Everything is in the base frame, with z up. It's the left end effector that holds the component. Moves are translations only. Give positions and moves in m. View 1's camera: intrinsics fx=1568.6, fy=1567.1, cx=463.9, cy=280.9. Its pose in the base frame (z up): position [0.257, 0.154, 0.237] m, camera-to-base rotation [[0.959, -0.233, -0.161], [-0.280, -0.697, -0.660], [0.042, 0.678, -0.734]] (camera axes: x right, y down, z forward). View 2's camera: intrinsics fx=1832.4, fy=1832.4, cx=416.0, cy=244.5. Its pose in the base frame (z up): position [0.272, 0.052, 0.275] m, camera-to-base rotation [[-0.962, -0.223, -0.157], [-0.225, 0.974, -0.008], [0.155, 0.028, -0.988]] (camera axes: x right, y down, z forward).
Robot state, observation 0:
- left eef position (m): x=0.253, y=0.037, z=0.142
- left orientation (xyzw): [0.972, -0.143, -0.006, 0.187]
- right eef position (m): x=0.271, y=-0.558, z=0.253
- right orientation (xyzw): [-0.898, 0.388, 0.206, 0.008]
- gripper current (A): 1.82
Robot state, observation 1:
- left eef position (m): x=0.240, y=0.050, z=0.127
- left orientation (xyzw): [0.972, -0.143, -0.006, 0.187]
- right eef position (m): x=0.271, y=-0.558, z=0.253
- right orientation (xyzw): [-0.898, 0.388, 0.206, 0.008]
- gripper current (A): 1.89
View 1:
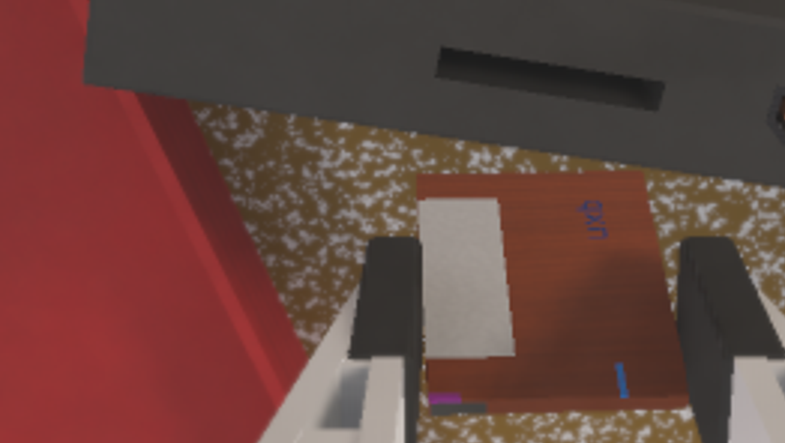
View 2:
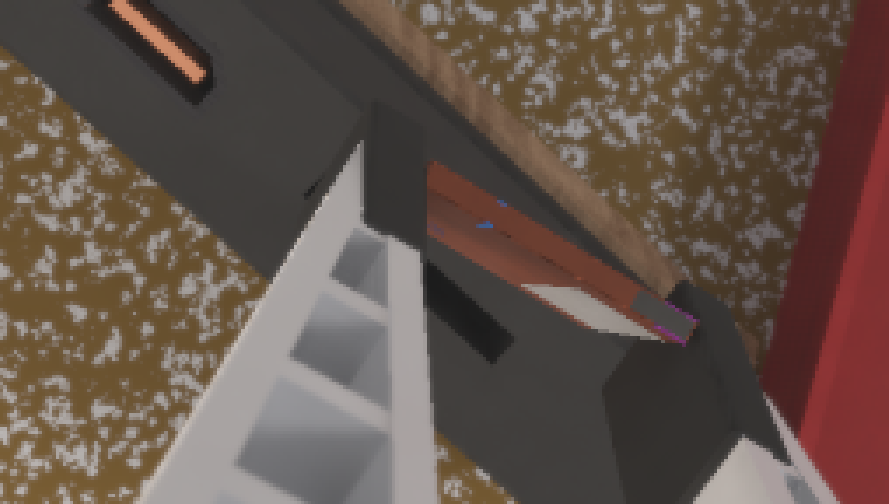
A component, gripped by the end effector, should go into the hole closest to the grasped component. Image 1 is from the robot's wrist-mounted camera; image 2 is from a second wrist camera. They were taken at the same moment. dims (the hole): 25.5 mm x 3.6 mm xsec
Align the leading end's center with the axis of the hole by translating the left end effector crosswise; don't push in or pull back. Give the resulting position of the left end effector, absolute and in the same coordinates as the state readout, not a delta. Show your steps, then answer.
Now at x=0.240, y=0.050, z=0.127
Move by x=0.005, y=0.005, z=-0.002
x: 0.240 + 0.005 = 0.245
y: 0.050 + 0.005 = 0.055
z: 0.127 - 0.002 = 0.125
Answer: x=0.245, y=0.055, z=0.125
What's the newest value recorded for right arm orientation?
[-0.898, 0.388, 0.206, 0.008]
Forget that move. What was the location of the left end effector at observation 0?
x=0.253, y=0.037, z=0.142
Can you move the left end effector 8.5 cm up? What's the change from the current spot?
x=0.000, y=0.000, z=0.085
